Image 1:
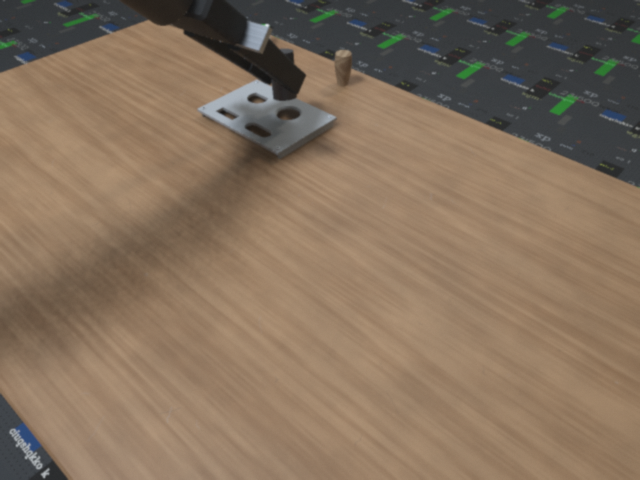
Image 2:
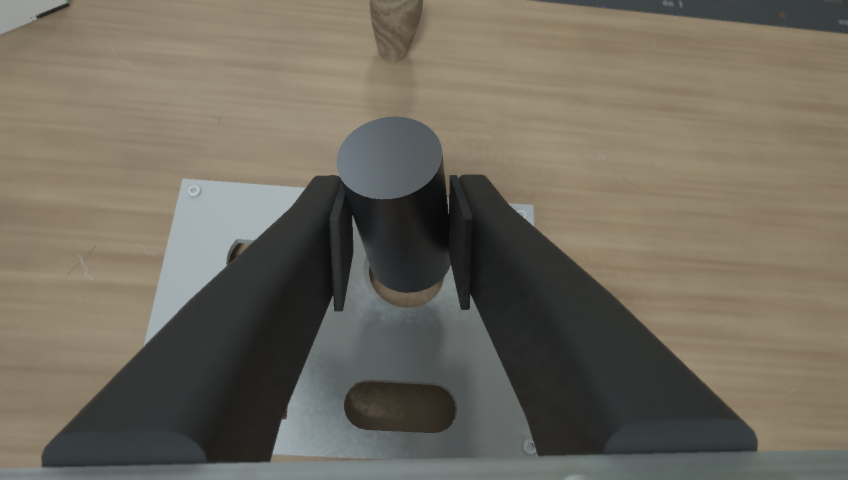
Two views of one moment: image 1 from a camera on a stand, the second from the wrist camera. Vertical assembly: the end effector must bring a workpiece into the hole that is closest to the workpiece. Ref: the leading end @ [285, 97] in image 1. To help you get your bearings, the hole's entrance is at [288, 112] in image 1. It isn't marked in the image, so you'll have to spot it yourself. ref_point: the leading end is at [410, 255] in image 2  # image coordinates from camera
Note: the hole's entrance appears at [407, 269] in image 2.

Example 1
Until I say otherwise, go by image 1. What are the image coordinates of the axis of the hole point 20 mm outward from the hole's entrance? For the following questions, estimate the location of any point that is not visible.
[287, 97]
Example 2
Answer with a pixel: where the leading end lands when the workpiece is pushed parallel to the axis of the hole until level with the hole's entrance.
[286, 113]
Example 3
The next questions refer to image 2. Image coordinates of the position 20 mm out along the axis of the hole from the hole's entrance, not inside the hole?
[411, 246]
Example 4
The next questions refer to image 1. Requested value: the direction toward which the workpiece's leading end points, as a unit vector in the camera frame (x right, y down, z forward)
[0.05, 0.85, 0.52]
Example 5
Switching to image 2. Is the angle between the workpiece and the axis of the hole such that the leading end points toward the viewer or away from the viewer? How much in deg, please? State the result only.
5.9° toward
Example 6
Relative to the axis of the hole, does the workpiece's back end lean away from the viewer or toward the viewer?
Away
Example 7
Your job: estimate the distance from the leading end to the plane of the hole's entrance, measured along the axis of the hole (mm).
21.0
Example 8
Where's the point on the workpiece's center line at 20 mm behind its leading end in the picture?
[403, 220]
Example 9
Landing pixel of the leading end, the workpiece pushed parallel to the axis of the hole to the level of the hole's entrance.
[406, 278]
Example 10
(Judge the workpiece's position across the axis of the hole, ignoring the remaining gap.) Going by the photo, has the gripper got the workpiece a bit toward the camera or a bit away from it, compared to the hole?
A bit toward the camera, 3.4 mm.
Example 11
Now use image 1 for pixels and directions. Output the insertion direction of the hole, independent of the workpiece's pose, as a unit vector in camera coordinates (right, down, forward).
[-0.01, 0.71, 0.70]
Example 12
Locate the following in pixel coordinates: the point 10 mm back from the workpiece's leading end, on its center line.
[284, 88]
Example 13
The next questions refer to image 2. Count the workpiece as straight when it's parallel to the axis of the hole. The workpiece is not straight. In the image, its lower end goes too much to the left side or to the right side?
right
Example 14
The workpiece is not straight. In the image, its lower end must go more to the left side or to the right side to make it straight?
left
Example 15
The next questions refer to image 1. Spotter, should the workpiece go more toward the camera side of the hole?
No
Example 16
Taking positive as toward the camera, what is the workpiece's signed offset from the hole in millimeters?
+2.2 mm
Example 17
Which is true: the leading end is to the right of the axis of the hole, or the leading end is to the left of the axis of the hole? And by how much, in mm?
2.7 mm left
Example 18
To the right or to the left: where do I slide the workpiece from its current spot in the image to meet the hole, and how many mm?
To the right, 2.7 mm
